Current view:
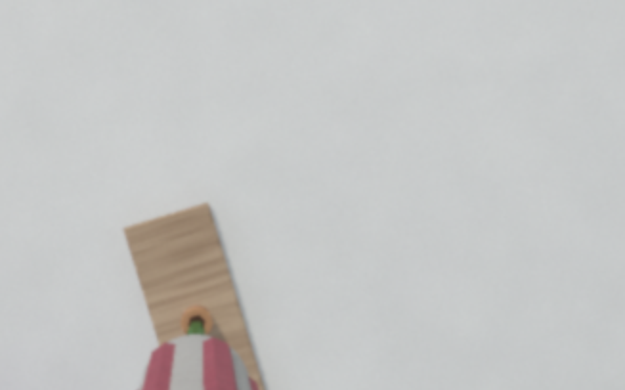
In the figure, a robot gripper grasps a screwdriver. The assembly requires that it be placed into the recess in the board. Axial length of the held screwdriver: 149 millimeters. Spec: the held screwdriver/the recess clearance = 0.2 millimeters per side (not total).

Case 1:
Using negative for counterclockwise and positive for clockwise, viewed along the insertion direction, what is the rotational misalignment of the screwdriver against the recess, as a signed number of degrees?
+18°
